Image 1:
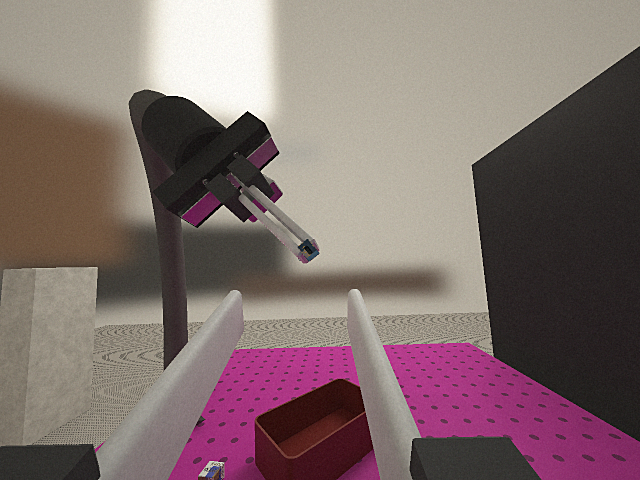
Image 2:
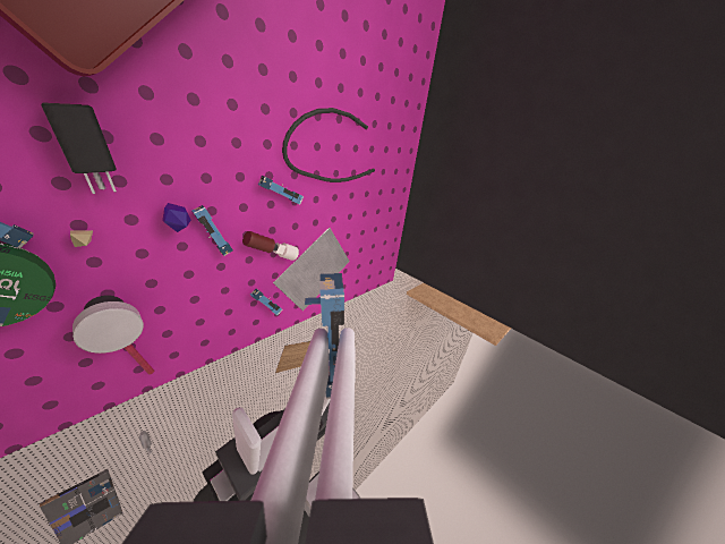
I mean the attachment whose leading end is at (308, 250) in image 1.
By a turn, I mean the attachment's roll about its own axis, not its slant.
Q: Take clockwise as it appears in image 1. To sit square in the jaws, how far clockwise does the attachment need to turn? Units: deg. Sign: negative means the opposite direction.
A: -7
